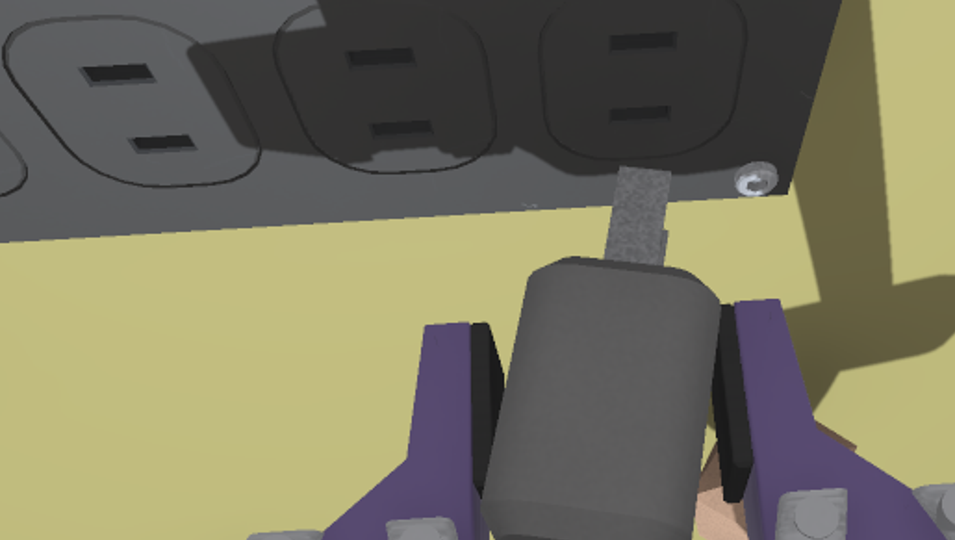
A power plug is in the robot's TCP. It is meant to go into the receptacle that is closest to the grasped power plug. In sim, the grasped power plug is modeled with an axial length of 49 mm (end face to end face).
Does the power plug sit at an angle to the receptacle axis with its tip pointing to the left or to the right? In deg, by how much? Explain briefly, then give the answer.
Tip at (645, 201)
30 mm back along its center line: (610, 415)
If it were straight, that would be at (666, 417)
The difference has a component of 55.8 px to the left
At about 8.58 px/mm, that's 55.8 / 8.58 = 6.5 mm
Its tail end leans asin(6.5 / 30) = 13° that way, so its tip points to the right
Answer: 13° right
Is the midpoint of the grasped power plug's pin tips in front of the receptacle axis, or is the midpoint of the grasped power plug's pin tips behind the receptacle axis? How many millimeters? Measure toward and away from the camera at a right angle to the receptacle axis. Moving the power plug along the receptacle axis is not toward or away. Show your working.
Tip at (645, 201), receptacle at (641, 81)
Gap along the axis ≈ 11.3 mm
Pushed straight in, it lands at (638, 129)
Its miss has a component of 46.9 px away from the viewer
Scale that way ≈ 5.24 px/mm
Offset = 46.9 / 5.24 = 9.0 mm
Answer: 9.0 mm behind
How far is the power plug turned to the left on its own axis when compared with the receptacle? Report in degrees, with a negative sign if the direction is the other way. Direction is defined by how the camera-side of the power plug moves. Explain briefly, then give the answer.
Across its tip, its midline runs from (621, 198) to (670, 203)
Matched to the receptacle, that would run from (621, 198) to (669, 204)
So it's rolled about 2° to the left
Answer: 2
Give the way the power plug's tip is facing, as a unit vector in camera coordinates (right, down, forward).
[0.16, -0.92, 0.36]
